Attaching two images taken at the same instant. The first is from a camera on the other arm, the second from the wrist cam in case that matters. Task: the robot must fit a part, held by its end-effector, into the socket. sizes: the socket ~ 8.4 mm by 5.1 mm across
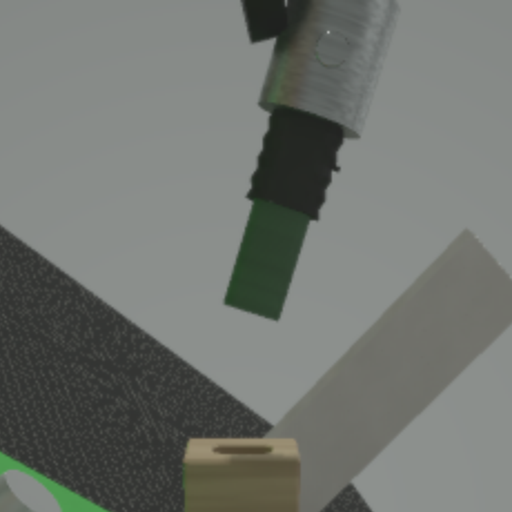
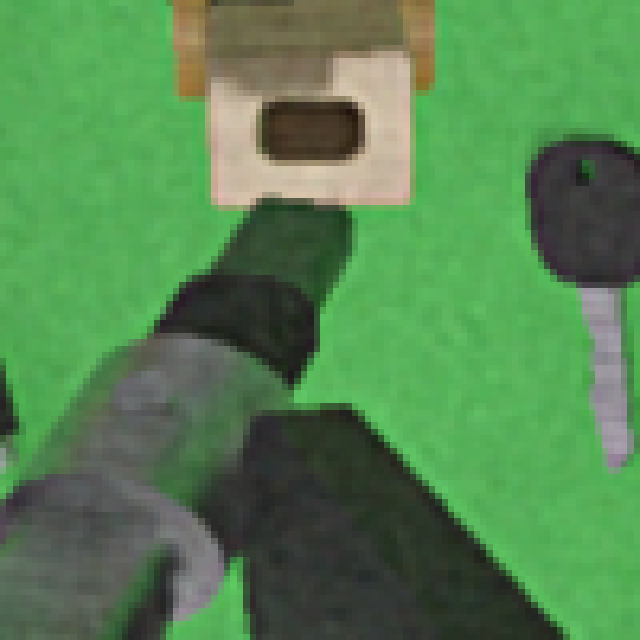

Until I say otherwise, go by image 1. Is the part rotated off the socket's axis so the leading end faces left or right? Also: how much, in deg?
Left, 17 degrees

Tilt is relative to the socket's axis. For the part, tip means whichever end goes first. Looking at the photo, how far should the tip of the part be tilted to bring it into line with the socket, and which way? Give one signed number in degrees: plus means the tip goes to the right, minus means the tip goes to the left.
17°
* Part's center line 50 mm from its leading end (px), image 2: [54, 631]
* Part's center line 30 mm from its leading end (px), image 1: [319, 88]

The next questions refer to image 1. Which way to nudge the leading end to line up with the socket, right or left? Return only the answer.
Left

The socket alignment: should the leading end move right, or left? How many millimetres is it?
Left, 1.2 mm
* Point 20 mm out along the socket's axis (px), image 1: [242, 305]
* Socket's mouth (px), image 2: [311, 131]
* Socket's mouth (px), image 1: [242, 448]

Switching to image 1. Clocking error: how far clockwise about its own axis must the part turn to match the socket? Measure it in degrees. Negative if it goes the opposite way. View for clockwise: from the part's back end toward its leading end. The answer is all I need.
0
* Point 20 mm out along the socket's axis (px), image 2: [320, 218]
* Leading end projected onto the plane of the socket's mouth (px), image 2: [296, 143]

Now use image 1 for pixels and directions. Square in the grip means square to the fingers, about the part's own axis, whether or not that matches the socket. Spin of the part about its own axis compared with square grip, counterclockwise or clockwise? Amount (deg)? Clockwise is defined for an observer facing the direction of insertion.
Counterclockwise, 4 degrees
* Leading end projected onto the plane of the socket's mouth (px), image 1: [250, 446]

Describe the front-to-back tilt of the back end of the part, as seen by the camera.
Leaning away from the camera
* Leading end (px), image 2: [303, 227]
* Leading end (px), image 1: [250, 313]

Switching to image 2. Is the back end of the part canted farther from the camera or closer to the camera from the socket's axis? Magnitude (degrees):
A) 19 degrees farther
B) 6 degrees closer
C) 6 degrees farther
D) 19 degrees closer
C
